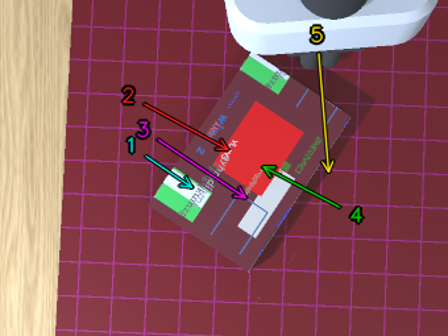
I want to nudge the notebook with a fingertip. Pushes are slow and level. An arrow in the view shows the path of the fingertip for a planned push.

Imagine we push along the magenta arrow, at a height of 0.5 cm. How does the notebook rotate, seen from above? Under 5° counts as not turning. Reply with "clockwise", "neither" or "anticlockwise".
anticlockwise

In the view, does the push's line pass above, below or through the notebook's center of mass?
Below it

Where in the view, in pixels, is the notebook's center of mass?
[250, 161]

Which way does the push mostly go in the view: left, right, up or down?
right

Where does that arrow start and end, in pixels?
From [158, 139] to [245, 197]
